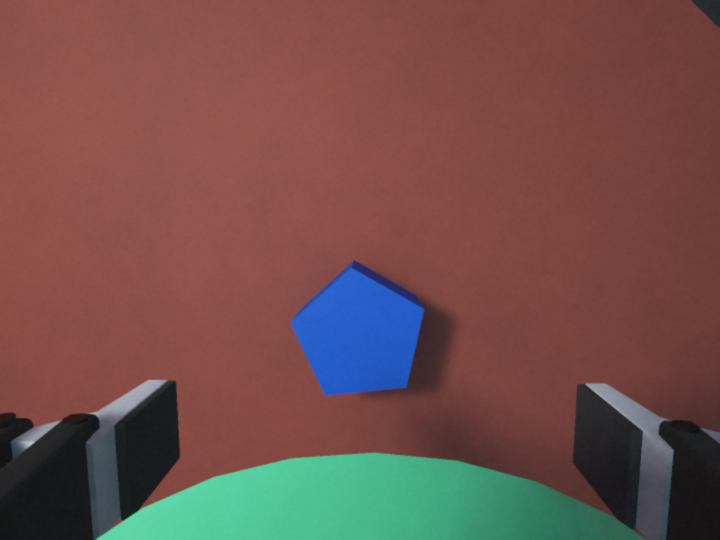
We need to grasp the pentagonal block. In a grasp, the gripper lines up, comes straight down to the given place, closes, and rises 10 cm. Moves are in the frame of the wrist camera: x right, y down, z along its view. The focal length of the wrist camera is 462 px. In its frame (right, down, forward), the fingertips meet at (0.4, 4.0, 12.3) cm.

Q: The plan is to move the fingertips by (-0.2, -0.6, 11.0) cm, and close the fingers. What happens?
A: It's held firmly, and lifts cleanly.

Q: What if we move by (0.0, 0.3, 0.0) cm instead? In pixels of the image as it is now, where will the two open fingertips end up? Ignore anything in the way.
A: (178, 428) and (574, 433)

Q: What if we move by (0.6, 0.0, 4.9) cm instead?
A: (247, 377) and (529, 379)
